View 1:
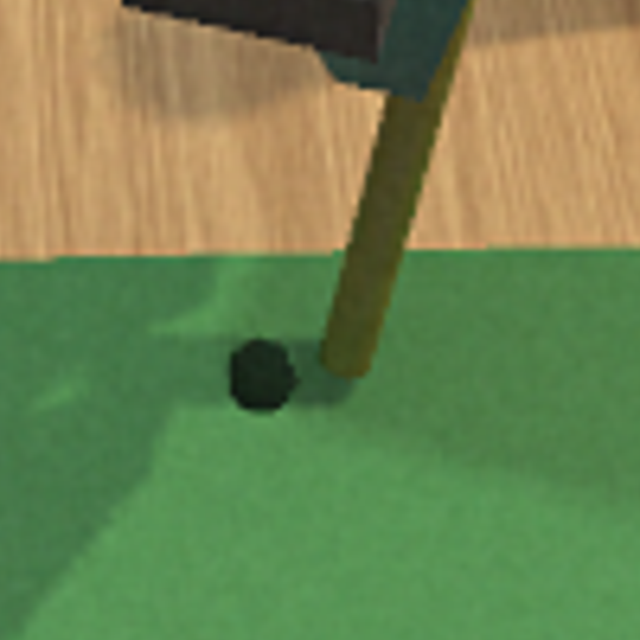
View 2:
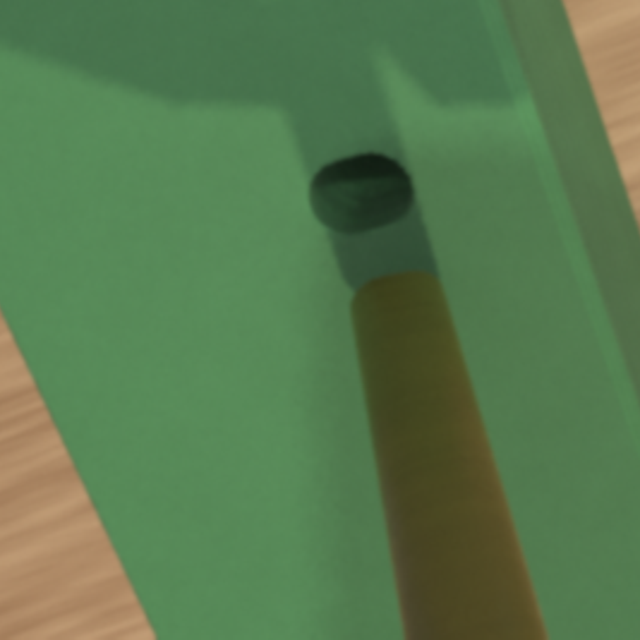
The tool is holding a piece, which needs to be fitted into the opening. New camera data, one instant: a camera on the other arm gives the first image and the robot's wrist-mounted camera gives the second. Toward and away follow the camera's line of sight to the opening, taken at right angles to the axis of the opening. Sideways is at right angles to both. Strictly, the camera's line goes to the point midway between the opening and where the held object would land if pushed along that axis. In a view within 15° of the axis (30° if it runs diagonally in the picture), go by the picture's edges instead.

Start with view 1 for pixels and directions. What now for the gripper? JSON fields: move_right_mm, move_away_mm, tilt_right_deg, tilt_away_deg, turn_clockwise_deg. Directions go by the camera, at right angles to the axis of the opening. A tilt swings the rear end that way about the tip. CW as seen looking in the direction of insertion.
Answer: {"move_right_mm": -8.5, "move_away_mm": -1.3, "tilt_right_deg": -9, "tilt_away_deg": -17, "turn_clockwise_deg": -17}
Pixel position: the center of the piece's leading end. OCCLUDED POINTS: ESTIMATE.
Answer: [346, 353]
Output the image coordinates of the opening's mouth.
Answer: [261, 375]
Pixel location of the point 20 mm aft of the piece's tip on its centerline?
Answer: [389, 200]
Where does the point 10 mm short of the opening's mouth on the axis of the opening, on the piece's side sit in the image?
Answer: [261, 324]
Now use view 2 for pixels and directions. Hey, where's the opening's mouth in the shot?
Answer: [359, 195]
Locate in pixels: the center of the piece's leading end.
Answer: [397, 302]
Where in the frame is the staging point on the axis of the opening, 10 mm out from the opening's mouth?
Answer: [327, 257]
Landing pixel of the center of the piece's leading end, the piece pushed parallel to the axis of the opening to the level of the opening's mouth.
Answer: [404, 284]
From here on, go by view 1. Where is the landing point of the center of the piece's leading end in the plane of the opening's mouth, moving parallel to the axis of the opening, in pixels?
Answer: [345, 367]
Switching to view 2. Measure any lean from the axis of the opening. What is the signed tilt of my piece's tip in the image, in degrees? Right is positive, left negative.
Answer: -19°
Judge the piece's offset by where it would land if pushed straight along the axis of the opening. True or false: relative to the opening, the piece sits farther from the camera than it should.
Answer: True
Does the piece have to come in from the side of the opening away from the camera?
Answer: Yes
